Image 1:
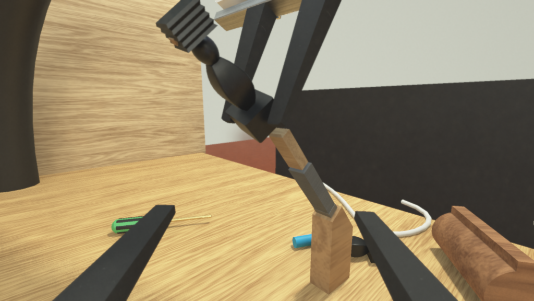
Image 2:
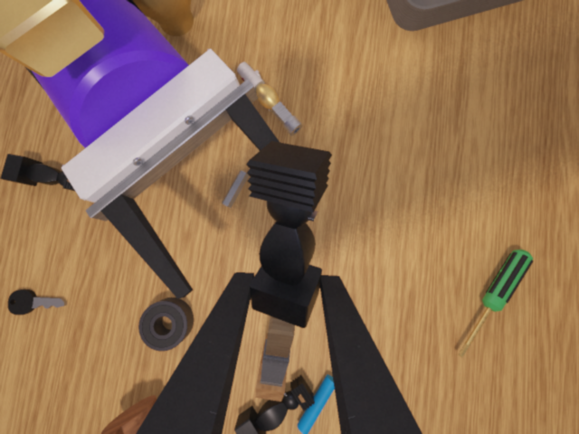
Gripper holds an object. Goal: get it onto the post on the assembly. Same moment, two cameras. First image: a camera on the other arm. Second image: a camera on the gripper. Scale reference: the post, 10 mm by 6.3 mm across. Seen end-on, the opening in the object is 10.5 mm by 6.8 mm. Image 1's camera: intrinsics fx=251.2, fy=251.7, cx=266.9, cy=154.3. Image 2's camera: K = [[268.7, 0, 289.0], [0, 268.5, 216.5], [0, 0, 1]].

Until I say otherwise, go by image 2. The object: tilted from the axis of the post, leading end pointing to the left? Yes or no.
no

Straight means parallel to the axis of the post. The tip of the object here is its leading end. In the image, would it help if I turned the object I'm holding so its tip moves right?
No

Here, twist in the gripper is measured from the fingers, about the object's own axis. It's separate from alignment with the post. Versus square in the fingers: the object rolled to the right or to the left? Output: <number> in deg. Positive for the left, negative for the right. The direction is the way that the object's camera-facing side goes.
+20.3

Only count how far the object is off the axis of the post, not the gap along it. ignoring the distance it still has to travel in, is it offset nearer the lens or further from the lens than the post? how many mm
further from the lens, 5 mm

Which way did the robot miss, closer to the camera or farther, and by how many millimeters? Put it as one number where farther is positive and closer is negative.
+5 mm

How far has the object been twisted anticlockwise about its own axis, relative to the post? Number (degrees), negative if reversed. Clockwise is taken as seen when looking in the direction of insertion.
-15.7

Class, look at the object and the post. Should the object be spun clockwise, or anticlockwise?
anticlockwise

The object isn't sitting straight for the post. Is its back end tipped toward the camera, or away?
Away
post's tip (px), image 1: [277, 131]
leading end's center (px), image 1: [262, 123]
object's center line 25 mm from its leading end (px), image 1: [231, 83]
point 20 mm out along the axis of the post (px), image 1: [258, 99]
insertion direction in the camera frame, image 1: [0.48, 0.68, 0.56]
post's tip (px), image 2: [282, 325]
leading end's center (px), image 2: [286, 299]
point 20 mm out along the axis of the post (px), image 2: [287, 300]
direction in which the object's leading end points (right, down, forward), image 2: [-0.03, 0.79, 0.61]
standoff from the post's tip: 10 mm
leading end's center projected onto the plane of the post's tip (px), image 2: [283, 311]
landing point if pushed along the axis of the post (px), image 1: [271, 138]
